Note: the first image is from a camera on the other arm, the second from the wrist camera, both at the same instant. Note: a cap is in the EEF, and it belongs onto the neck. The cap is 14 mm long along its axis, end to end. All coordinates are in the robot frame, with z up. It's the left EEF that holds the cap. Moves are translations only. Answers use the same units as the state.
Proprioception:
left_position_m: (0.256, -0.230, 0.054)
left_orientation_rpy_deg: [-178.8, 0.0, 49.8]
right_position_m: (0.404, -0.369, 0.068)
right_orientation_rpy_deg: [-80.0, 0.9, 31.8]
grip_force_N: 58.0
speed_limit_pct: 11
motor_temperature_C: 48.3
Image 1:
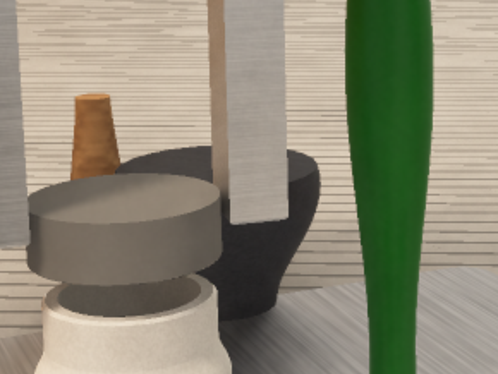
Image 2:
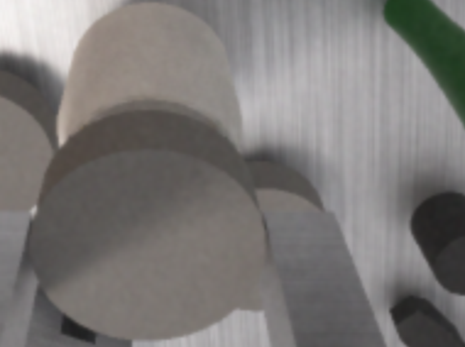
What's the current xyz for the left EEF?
(0.256, -0.230, 0.054)
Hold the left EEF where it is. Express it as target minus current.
(0.000, 0.000, 0.000)
